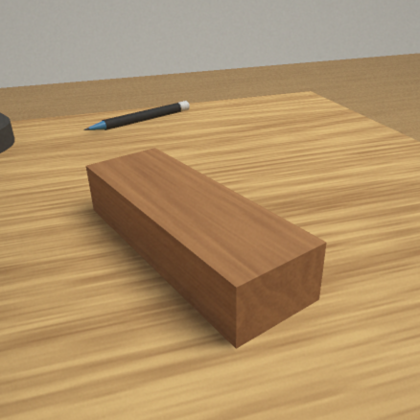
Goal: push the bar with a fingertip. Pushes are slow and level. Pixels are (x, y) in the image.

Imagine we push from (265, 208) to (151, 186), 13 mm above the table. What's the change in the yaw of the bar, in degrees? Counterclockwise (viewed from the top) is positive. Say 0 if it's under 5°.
14
